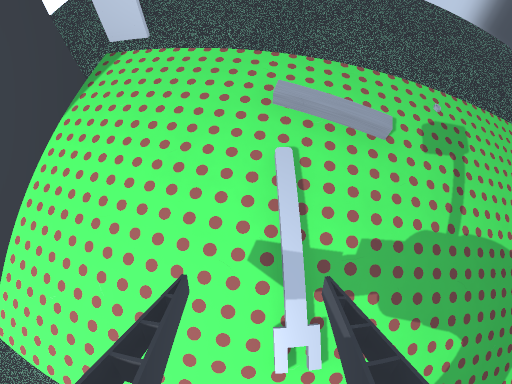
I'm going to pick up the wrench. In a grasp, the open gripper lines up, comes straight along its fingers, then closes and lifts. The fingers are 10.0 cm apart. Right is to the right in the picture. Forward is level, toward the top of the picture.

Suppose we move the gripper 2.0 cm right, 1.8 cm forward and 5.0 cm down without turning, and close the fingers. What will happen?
It's held firmly, and lifts cleanly.

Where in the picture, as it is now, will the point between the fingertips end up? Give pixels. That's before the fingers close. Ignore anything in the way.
(276, 269)

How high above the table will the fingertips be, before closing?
1.4 cm

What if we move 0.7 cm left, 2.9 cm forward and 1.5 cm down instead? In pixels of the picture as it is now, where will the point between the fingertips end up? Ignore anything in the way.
(247, 251)

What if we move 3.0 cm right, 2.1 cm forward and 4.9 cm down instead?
(288, 265)

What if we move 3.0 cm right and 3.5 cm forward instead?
(295, 239)

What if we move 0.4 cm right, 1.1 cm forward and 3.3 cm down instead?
(260, 275)

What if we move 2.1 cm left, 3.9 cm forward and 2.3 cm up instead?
(225, 227)

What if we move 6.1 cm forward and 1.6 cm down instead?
(255, 214)

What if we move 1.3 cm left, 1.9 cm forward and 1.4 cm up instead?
(236, 259)

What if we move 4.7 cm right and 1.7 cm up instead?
(325, 283)
